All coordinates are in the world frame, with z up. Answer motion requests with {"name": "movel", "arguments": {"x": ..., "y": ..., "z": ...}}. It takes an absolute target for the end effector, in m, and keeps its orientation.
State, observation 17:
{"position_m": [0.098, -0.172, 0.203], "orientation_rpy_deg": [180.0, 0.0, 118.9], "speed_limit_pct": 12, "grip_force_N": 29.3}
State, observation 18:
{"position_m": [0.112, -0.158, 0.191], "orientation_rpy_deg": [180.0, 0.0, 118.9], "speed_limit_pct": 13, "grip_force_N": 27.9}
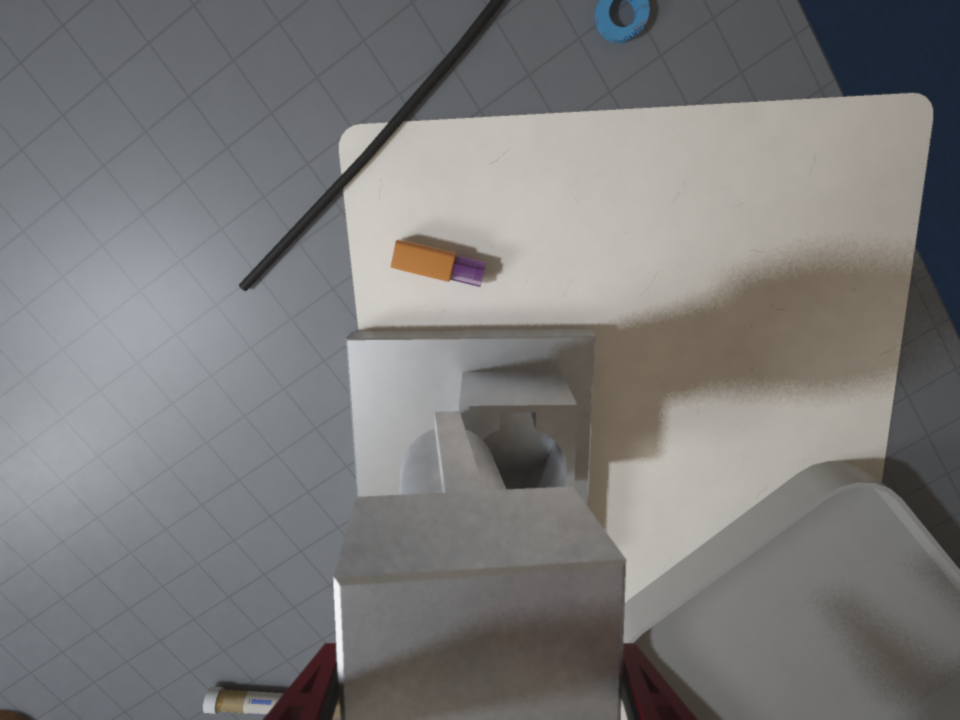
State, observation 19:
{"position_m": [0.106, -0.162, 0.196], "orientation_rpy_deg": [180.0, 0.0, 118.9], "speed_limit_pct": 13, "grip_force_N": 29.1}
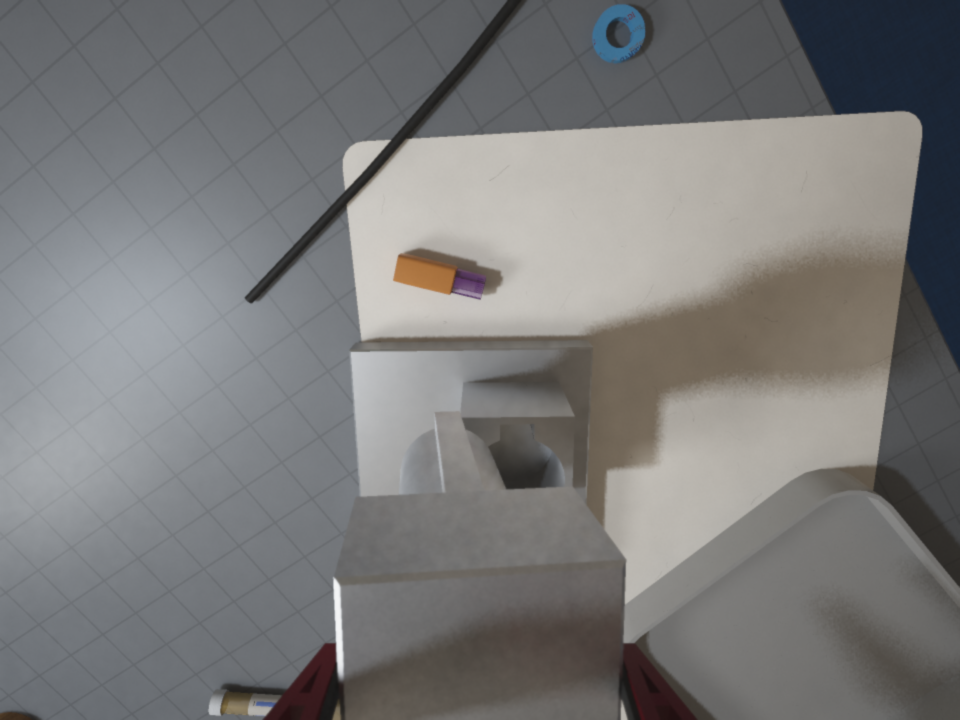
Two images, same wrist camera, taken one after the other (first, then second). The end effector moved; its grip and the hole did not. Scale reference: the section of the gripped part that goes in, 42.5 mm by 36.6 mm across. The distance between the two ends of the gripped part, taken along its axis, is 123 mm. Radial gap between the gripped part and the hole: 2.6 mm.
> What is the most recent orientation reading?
[180.0, 0.0, 118.9]
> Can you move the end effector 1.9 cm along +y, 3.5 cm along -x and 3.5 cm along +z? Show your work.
Now at [0.106, -0.162, 0.196]
Move by [-0.035, 0.019, 0.035]
x: 0.106 - 0.035 = 0.071
y: -0.162 + 0.019 = -0.143
z: 0.196 + 0.035 = 0.231
Answer: {"name": "movel", "arguments": {"x": 0.071, "y": -0.143, "z": 0.231}}
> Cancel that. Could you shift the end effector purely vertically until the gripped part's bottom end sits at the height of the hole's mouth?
{"name": "movel", "arguments": {"x": 0.106, "y": -0.162, "z": 0.175}}
